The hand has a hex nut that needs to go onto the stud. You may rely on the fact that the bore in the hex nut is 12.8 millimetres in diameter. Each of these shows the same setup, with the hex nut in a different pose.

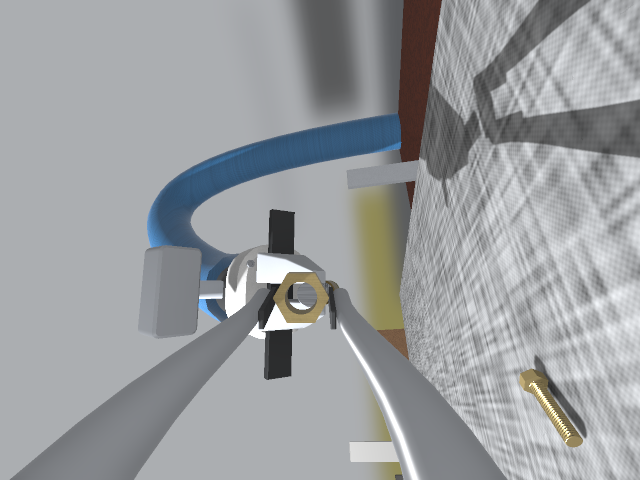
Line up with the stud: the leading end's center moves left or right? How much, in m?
0.001 m right
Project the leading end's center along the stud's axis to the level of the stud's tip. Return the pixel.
(306, 294)

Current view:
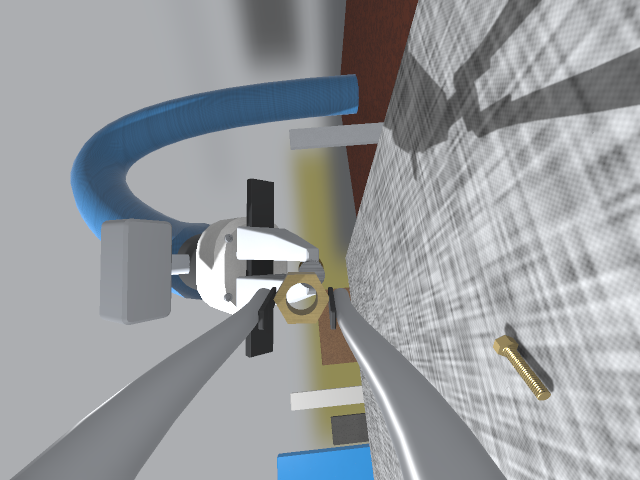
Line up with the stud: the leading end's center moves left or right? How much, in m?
0.004 m right
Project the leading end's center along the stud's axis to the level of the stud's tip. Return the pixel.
(301, 294)

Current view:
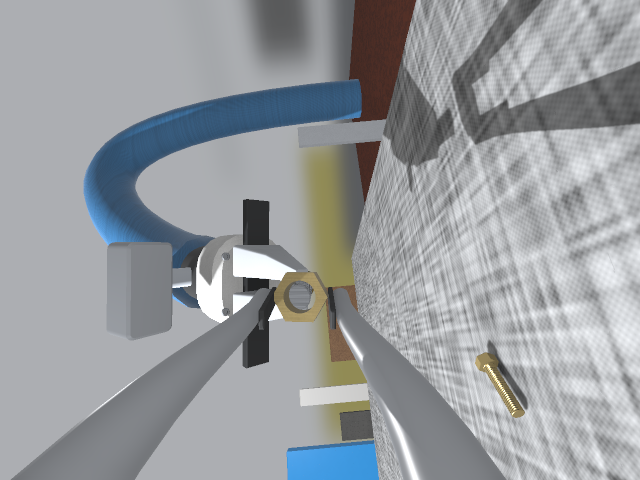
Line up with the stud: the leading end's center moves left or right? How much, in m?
0.003 m left
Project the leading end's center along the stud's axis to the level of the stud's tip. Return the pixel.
(304, 290)

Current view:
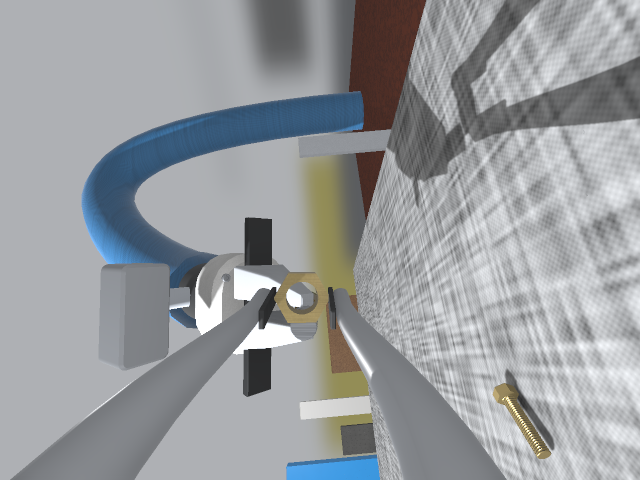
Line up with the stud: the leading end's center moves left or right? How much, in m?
0.001 m right
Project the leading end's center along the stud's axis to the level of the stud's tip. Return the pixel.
(301, 294)

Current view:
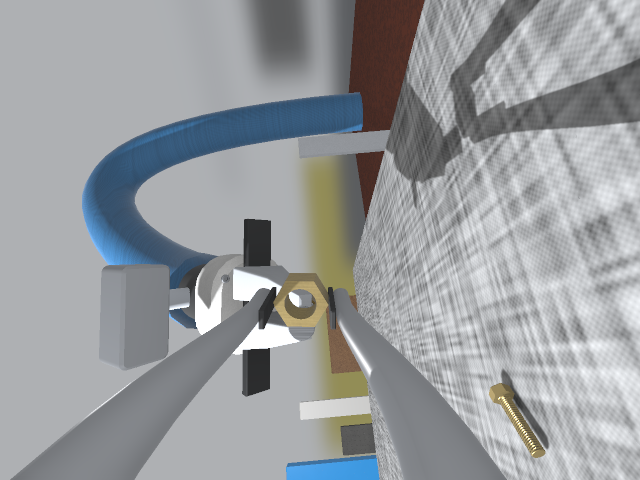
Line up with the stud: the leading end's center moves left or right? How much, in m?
0.001 m left
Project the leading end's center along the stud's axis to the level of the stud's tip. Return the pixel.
(303, 293)

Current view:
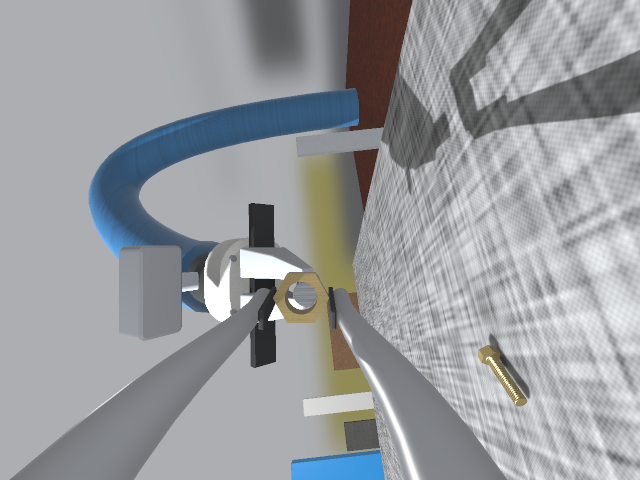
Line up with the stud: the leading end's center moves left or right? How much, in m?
0.000 m
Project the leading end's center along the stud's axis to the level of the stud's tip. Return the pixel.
(304, 289)

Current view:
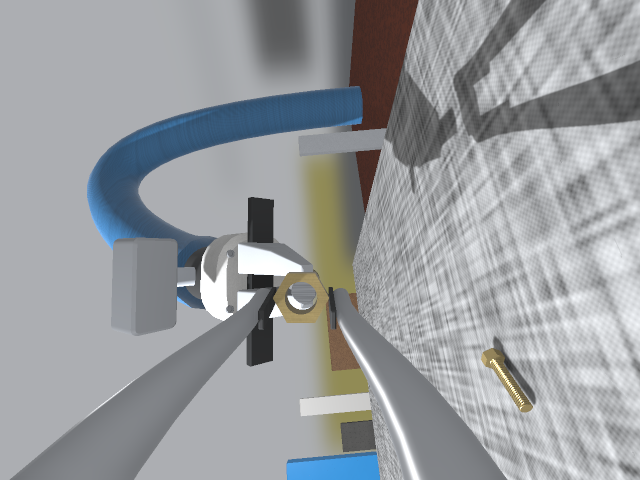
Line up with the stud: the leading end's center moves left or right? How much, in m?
0.000 m
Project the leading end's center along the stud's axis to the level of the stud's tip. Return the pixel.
(303, 291)

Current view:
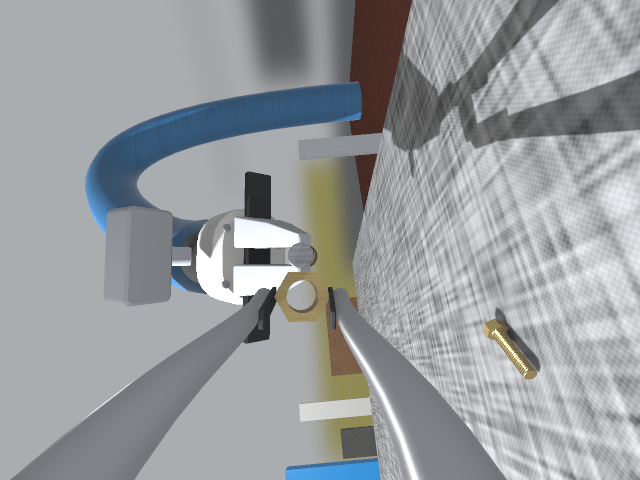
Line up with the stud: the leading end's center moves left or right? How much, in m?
0.001 m left
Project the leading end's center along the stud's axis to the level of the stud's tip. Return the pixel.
(301, 293)
